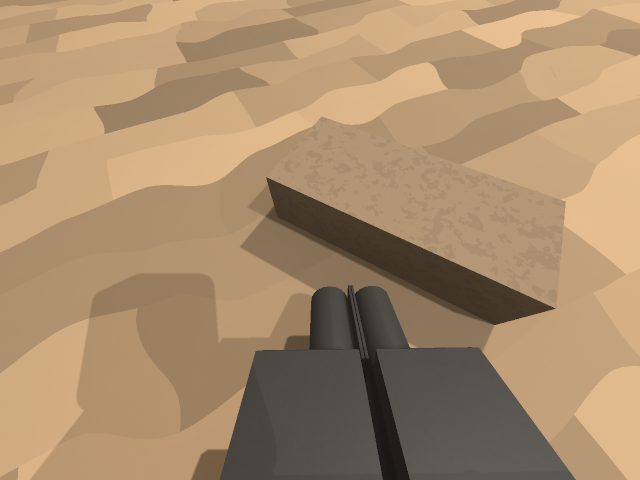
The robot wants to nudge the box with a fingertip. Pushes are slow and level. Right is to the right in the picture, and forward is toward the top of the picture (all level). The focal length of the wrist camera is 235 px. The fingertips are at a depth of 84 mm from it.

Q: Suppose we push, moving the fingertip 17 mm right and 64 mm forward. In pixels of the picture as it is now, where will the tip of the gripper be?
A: (375, 176)

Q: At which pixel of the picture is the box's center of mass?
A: (399, 210)

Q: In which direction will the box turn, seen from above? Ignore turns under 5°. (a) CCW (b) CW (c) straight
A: b

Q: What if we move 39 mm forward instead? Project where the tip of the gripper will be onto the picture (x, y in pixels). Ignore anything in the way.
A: (343, 218)

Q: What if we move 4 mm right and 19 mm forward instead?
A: (355, 262)

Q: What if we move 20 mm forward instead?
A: (345, 258)

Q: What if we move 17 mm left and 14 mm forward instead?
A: (302, 273)

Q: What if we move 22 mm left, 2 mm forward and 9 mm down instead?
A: (291, 308)

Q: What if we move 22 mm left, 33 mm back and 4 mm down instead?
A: (280, 424)
